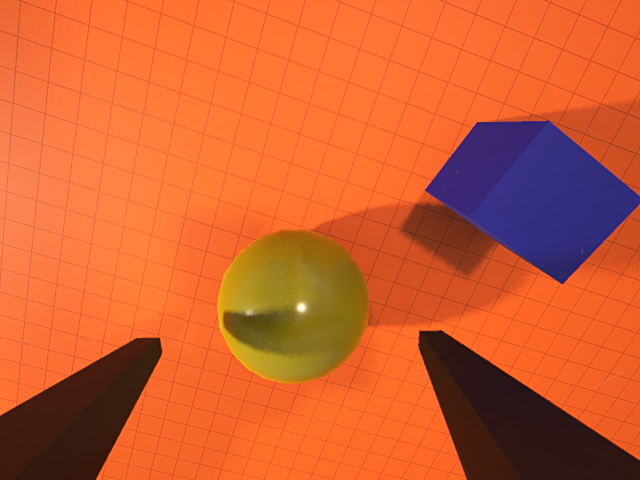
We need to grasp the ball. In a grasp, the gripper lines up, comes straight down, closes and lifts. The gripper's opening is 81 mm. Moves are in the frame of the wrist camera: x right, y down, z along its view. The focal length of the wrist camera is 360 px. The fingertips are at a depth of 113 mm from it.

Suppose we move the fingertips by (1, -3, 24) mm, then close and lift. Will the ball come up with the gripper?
Yes.

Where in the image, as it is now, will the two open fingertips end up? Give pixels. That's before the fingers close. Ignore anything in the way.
(191, 317) and (404, 312)

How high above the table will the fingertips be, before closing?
36 mm

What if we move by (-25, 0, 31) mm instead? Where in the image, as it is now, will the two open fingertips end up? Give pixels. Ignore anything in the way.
(133, 322) and (335, 316)

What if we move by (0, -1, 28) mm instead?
(192, 320) and (398, 315)
